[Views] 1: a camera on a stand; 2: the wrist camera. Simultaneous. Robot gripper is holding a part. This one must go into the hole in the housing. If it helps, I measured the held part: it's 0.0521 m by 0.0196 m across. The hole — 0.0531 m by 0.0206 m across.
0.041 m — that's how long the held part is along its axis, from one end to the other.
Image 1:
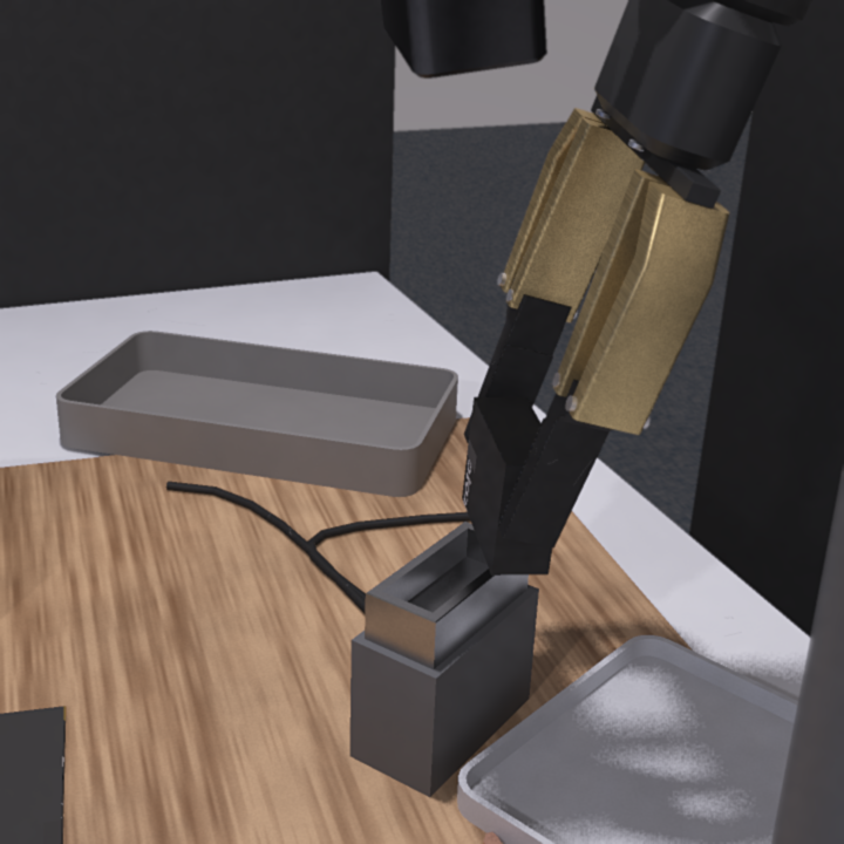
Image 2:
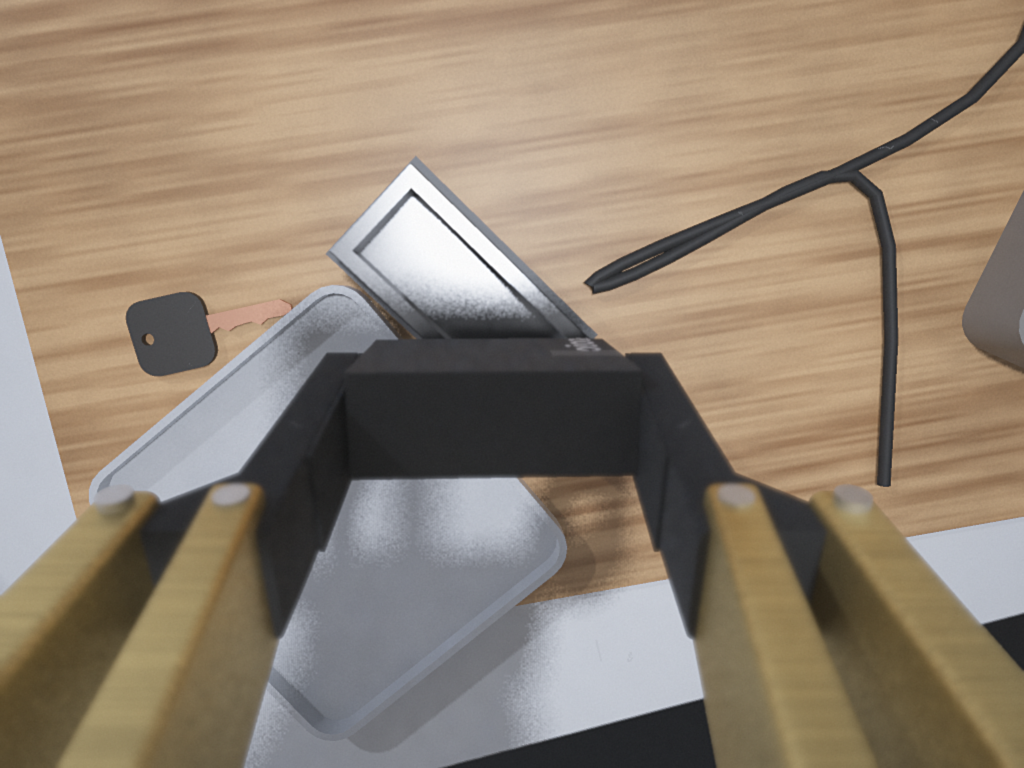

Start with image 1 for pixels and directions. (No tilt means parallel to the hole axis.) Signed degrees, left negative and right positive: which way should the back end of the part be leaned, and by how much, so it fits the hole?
-3°
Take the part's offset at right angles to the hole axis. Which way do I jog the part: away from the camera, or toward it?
toward
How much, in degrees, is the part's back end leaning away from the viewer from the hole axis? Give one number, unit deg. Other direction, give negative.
0
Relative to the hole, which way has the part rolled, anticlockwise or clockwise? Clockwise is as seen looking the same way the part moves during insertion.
Anticlockwise
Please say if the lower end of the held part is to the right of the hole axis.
Yes
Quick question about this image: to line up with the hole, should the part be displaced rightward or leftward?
It should be displaced leftward.
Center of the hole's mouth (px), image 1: [451, 567]
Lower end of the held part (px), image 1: [502, 535]
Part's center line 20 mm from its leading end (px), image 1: [509, 484]
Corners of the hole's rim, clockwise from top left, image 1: [381, 591], [468, 528], [516, 546], [432, 612]
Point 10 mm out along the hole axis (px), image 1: [452, 543]
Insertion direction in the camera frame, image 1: [-0.04, 0.90, 0.43]
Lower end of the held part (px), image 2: [490, 380]
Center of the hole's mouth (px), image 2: [463, 297]
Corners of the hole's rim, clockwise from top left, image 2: [411, 186], [571, 341], [512, 402], [351, 250]
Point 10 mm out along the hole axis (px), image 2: [463, 298]
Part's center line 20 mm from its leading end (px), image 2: [492, 399]
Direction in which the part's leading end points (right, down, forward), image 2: [-0.05, -0.20, 0.98]
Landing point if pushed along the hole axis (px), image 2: [489, 375]
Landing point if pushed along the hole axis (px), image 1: [501, 555]
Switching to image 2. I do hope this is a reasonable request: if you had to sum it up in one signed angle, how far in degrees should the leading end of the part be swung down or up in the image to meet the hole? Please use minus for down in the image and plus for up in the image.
-3°
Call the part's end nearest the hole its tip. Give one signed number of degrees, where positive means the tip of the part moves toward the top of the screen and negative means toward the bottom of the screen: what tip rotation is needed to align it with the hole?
-3
